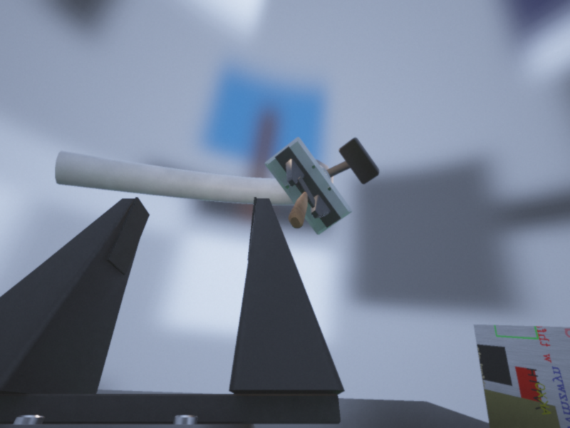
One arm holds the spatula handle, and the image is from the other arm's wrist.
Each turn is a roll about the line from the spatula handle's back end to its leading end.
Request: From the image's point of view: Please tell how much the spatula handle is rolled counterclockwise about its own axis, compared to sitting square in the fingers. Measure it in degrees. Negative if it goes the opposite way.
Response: -6
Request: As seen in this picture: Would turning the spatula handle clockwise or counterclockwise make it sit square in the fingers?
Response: Counterclockwise
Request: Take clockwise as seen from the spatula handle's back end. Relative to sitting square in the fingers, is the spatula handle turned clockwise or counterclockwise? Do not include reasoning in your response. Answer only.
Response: Counterclockwise
